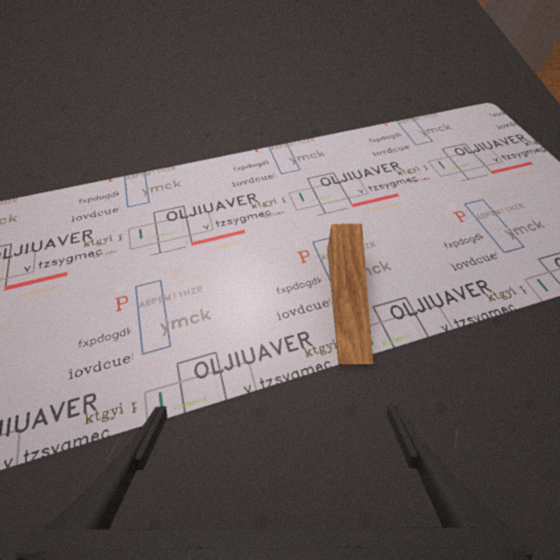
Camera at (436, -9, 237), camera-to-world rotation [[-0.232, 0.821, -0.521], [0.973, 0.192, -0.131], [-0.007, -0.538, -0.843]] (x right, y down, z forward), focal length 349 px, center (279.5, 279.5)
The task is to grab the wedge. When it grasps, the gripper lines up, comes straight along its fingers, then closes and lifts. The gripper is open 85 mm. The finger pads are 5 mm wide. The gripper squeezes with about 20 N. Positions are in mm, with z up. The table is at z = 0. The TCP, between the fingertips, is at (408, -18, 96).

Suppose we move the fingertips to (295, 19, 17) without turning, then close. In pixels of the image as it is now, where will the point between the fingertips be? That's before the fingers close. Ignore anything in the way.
(364, 290)

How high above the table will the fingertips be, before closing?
17 mm

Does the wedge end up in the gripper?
Yes
